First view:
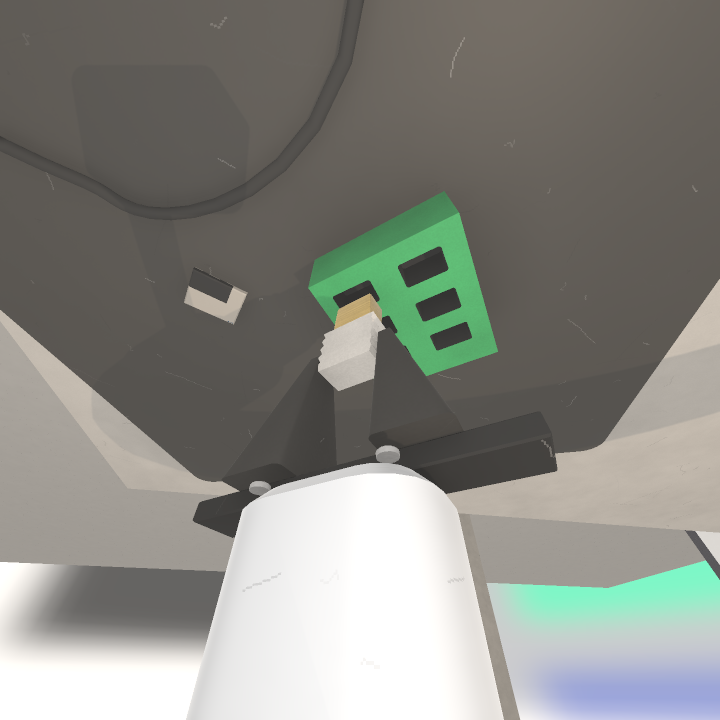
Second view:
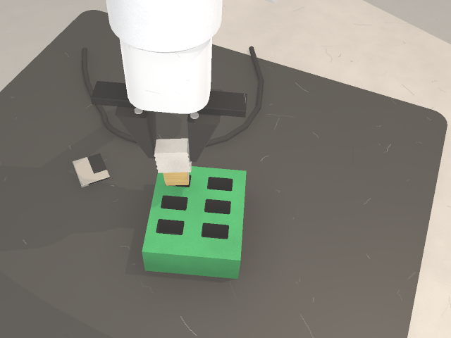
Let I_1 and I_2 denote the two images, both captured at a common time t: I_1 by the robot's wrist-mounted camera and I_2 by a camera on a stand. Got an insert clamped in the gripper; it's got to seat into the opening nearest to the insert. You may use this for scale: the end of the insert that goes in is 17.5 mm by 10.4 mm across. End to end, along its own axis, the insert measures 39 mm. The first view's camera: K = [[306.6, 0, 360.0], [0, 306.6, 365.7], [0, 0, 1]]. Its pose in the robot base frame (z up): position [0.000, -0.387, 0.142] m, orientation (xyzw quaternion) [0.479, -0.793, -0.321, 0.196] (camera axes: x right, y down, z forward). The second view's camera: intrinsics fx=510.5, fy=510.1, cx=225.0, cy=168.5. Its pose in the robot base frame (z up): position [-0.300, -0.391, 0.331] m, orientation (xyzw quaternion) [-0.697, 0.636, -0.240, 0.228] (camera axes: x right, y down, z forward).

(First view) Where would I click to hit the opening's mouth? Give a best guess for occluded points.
x=356, y=298
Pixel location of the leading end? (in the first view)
x=359, y=309
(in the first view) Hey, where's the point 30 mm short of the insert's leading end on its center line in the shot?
x=354, y=355
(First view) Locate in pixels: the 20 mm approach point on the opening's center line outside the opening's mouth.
x=356, y=324
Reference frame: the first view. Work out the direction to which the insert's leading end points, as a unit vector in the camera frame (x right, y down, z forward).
[0.07, -0.72, 0.69]
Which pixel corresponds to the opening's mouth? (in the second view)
x=178, y=180
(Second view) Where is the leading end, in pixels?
x=177, y=180
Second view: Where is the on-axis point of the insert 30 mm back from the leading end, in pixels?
x=173, y=154
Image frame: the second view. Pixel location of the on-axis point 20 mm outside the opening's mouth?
x=177, y=163
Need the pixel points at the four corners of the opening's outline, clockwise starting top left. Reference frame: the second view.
x=166, y=173, x=191, y=175, x=189, y=187, x=164, y=185
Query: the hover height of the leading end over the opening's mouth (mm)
4.4 mm
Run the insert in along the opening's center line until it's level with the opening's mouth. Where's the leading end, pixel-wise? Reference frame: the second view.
x=177, y=183
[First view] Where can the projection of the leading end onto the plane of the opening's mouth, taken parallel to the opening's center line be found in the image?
x=359, y=303
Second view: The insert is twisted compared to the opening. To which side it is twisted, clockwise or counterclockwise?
Counterclockwise
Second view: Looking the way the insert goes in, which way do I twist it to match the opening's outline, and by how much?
Clockwise, 4.8°
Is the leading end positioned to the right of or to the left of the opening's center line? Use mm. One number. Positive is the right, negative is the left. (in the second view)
-0.4
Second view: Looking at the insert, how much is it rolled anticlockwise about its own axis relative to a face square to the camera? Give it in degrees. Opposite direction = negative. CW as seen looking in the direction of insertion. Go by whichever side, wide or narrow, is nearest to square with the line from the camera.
-10.8
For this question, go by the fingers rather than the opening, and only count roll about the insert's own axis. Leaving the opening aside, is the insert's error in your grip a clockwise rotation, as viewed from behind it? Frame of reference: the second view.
No
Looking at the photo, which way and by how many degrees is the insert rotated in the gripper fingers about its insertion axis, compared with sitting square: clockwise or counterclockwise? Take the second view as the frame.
counterclockwise, 4.8°
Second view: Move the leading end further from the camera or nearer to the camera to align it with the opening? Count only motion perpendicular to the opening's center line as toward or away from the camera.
further
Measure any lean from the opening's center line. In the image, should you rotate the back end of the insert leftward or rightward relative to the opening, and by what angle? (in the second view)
Rightward, 4.5°
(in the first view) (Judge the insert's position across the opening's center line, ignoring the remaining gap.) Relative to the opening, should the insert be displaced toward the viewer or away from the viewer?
Toward the viewer
